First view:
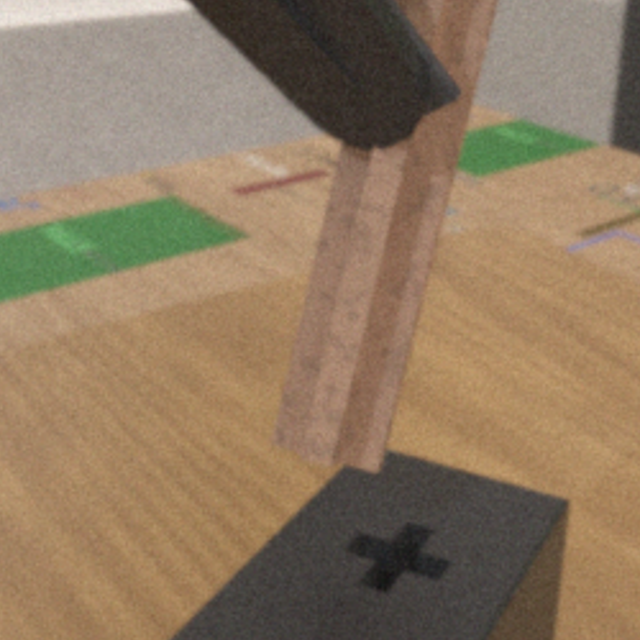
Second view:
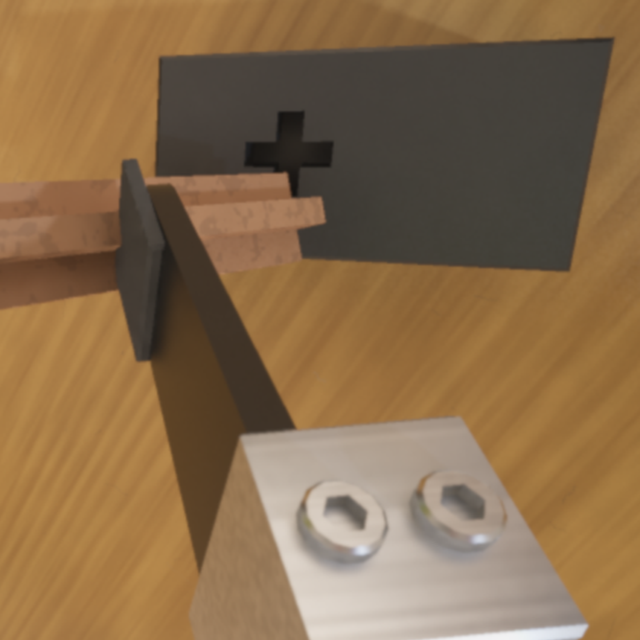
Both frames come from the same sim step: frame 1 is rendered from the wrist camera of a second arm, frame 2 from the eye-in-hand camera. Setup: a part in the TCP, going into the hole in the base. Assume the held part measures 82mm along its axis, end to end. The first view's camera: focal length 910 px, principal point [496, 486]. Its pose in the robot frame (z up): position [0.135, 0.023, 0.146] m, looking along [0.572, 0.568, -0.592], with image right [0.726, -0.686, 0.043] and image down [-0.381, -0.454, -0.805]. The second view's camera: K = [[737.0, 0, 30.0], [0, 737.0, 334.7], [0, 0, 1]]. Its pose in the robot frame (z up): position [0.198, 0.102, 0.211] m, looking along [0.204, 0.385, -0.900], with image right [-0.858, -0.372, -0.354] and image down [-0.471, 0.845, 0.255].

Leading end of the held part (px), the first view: [326, 457]
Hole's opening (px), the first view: [397, 556]
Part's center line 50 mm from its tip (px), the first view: [408, 118]
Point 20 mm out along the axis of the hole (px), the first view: [394, 450]
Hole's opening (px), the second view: [287, 154]
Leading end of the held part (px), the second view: [283, 219]
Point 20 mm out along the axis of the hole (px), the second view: [283, 158]
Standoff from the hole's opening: 16 mm
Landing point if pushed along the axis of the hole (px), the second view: [286, 210]
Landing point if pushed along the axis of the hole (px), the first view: [333, 539]
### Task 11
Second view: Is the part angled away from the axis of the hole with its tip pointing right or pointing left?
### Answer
Right
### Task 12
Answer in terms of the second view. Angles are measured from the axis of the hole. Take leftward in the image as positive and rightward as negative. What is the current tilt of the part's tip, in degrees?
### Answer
-31°
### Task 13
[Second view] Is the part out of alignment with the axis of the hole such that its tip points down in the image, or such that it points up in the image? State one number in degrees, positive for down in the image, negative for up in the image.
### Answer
1
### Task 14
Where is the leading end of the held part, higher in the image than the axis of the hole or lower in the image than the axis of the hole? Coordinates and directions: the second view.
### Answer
Lower
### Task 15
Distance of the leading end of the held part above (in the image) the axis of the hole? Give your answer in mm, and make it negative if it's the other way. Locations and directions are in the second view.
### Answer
-11
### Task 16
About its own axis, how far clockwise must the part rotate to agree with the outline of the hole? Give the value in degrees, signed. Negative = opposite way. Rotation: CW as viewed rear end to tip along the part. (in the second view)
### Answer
17
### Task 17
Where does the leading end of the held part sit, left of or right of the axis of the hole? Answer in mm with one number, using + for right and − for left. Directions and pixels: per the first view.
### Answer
-10
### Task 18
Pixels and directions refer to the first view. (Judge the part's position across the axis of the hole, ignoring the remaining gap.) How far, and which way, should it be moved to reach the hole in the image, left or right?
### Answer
10 mm right
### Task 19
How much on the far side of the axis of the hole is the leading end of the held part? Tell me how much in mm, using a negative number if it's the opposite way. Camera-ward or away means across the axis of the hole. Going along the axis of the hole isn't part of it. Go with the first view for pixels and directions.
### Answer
5
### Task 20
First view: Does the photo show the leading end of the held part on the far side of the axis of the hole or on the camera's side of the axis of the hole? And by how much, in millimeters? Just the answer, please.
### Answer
Far side, 5 mm
